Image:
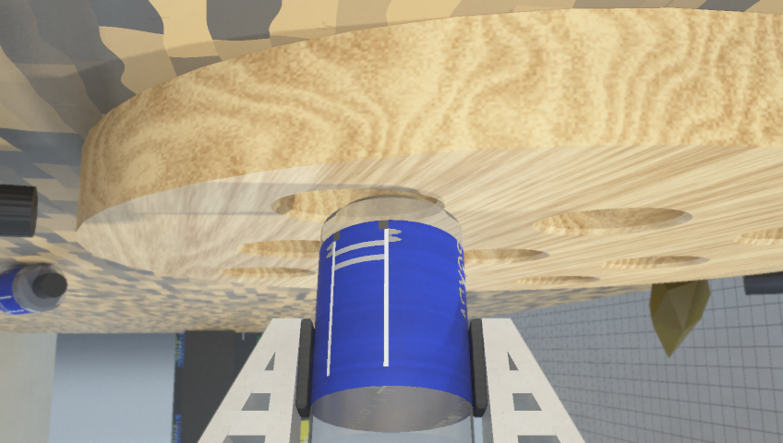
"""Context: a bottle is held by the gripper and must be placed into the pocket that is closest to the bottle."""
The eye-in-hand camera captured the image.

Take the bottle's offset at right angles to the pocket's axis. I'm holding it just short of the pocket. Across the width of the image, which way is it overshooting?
To the right.

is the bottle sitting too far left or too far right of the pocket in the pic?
too far right

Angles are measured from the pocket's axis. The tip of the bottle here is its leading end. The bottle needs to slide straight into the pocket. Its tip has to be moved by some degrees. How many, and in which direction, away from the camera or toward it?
21 degrees, toward the camera.

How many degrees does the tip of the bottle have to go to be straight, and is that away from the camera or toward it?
21°, toward the camera

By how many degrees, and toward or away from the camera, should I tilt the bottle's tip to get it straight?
21 degrees, toward the camera.

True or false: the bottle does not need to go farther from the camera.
False
